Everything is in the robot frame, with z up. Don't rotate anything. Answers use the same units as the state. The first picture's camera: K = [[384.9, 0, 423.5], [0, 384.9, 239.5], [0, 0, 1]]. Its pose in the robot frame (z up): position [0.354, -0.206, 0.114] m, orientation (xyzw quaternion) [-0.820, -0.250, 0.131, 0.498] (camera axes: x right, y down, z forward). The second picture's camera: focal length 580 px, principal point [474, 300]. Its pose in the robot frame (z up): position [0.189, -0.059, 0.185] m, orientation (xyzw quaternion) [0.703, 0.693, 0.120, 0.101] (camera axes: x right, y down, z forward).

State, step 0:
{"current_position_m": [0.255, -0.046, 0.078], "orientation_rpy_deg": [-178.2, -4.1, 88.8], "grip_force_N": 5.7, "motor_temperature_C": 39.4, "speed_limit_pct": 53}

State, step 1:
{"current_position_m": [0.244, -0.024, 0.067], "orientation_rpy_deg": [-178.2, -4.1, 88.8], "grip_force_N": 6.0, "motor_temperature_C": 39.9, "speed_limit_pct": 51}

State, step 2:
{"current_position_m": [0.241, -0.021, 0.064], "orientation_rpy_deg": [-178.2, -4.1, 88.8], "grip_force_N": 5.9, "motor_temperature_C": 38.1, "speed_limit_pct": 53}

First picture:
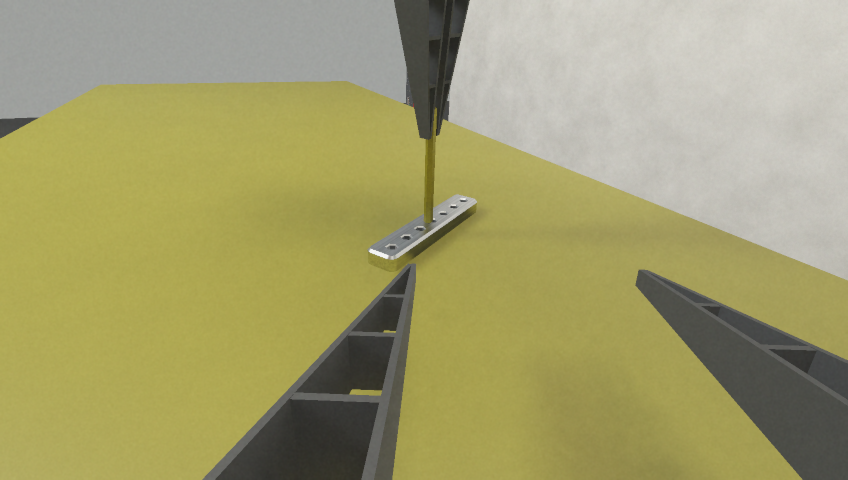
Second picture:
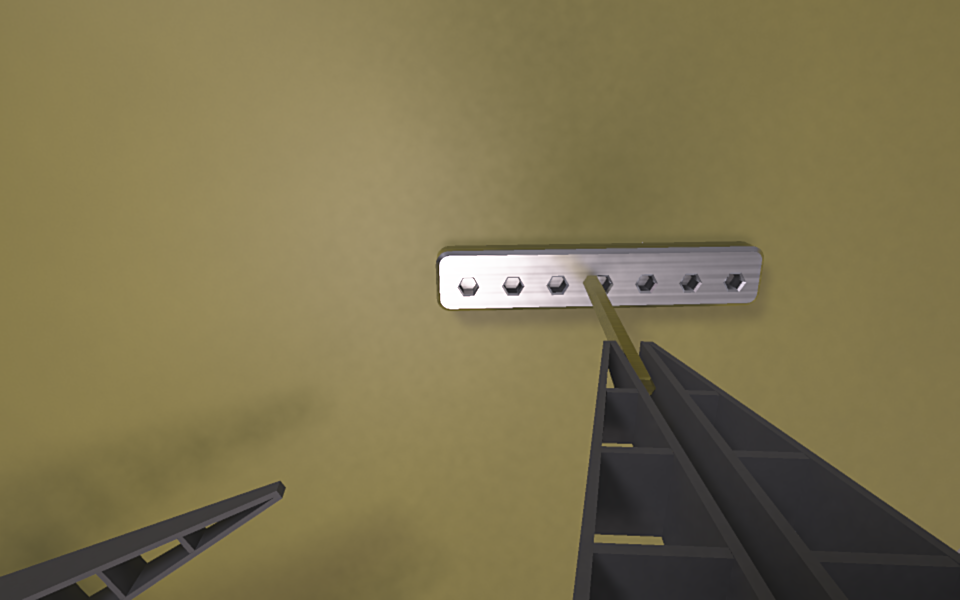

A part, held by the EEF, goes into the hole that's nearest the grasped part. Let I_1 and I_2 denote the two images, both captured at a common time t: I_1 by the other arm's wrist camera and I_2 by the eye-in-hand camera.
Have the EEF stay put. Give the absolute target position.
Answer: [0.241, -0.021, 0.064]
